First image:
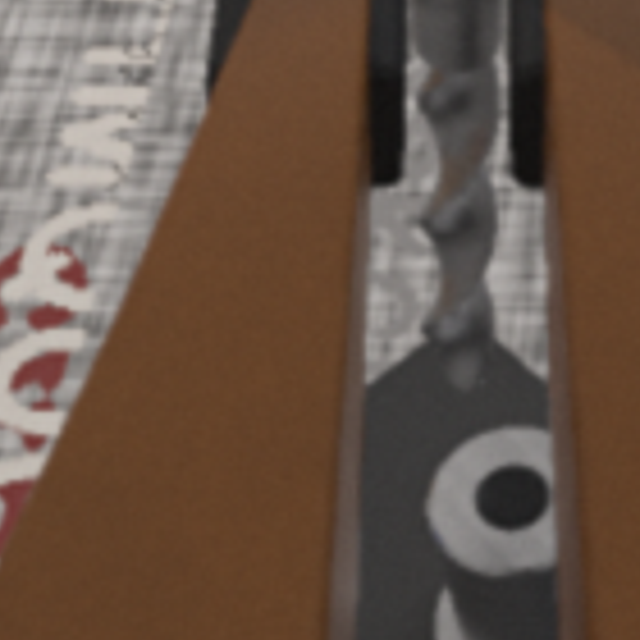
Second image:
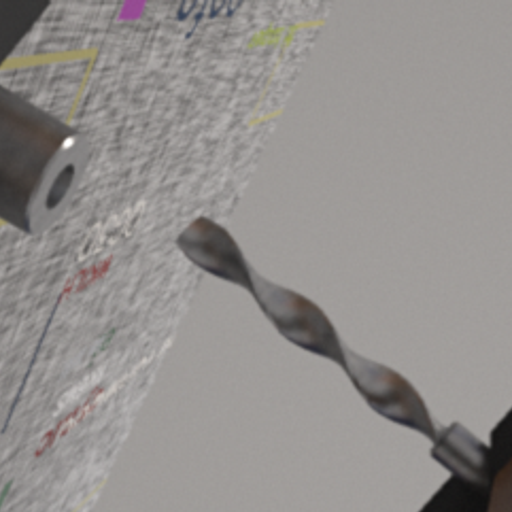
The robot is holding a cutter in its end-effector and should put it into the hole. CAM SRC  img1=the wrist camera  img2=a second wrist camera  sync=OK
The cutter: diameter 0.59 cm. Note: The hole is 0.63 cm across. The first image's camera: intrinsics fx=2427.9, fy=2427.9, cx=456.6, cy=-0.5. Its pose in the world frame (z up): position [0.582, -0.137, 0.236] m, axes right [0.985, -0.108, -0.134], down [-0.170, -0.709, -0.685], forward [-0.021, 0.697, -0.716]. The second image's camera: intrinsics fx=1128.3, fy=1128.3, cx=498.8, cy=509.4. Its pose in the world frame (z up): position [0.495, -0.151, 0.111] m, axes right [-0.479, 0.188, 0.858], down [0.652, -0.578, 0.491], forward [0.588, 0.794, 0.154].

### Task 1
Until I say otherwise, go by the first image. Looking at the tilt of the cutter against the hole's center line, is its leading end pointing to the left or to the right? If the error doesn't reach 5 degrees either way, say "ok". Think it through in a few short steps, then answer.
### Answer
Leading end at (457, 361)
30 mm back along its center line: (457, 139)
If it were straight, that would be at (398, 108)
The difference has a component of 50.2 px to the right
At about 14.65 px/mm, that's 50.2 / 14.65 = 3.4 mm
Its tail end leans asin(3.4 / 30) = 7° that way, so its leading end points to the left
Answer: left
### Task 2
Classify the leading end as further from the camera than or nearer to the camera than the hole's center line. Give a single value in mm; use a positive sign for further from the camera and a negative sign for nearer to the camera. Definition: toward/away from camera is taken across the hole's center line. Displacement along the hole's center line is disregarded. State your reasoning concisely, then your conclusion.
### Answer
The first image: leading end at (457, 361), hole at (512, 497)
The second image: leading end at (188, 229), hole at (60, 186)
Let g be the gap along the axis, d the offset away from the first image's camera, and s the offset to the right in the first image
s ≈ -1.9 mm
In the first image it looks 11.0 mm out along the axis: 0.54 g + 0.84 d + 0.01 s = 11.0
In the second image it looks 15.0 mm out along the axis: 0.96 g + 0.23 d + 0.18 s = 15.0
Solving: g = 15.2 mm, d = 3.4 mm
Answer: 3.4
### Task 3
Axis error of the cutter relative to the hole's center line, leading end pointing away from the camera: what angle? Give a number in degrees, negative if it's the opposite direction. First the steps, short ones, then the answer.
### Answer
Leading end at (457, 361)
30 mm back along its center line: (457, 139)
If it were straight, that would be at (398, 108)
The difference has a component of 38.4 px nearer to the camera
At about 10.98 px/mm, that's 38.4 / 10.98 = 3.5 mm
Its tail end leans asin(3.5 / 30) = 7° that way, so its leading end points further from the camera
Answer: 7
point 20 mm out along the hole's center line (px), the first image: (481, 354)
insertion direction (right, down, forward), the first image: [0.13, 0.68, 0.72]
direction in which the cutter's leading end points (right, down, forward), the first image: [0.00, 0.62, 0.78]
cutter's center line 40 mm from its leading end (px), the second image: (435, 431)
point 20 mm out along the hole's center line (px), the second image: (207, 272)
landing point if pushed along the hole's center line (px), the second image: (77, 163)
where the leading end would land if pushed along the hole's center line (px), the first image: (481, 468)
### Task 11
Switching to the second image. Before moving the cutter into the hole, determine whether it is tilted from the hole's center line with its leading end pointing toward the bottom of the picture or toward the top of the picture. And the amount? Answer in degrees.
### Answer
up, 9 degrees
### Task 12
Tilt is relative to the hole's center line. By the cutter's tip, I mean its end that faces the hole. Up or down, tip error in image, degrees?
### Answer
Up 9°
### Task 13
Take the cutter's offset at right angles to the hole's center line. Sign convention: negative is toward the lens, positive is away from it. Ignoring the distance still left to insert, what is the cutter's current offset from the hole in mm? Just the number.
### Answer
1.5
